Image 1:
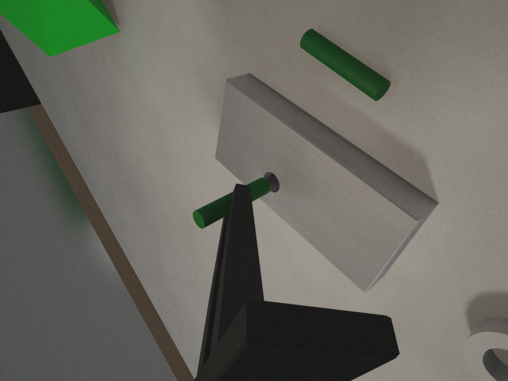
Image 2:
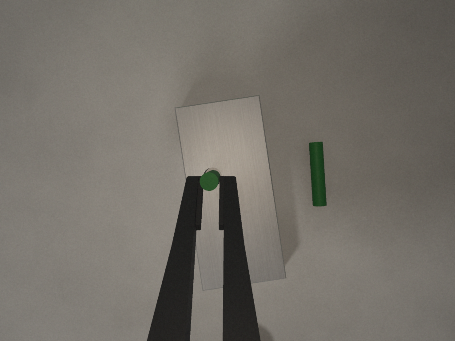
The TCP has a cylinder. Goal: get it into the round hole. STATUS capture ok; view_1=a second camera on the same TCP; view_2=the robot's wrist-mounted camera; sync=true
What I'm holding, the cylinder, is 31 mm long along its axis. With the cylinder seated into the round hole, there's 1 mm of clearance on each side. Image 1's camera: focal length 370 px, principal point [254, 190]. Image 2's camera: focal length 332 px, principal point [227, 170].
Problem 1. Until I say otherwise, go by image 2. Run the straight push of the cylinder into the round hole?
Yes. It's lined up and straight, so slide it straight in.
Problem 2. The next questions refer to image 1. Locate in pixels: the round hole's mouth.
[271, 182]
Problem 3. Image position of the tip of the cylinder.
[263, 185]
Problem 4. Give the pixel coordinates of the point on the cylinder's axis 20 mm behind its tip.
[223, 206]
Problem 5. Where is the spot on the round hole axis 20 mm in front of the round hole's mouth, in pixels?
[232, 202]
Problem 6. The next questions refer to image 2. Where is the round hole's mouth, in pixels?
[212, 176]
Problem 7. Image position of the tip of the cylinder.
[213, 177]
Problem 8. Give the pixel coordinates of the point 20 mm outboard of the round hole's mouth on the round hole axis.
[210, 179]
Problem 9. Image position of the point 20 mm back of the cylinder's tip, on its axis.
[210, 179]
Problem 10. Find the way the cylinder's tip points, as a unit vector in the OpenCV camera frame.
[0.01, -0.03, 1.00]
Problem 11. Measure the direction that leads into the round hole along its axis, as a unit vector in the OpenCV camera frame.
[0.00, -0.02, 1.00]
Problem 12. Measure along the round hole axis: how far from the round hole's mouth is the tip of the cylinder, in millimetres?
4 mm
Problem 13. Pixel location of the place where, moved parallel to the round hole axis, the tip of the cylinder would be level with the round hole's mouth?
[213, 177]
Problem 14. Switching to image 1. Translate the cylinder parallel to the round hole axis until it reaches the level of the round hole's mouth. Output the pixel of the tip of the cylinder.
[271, 181]
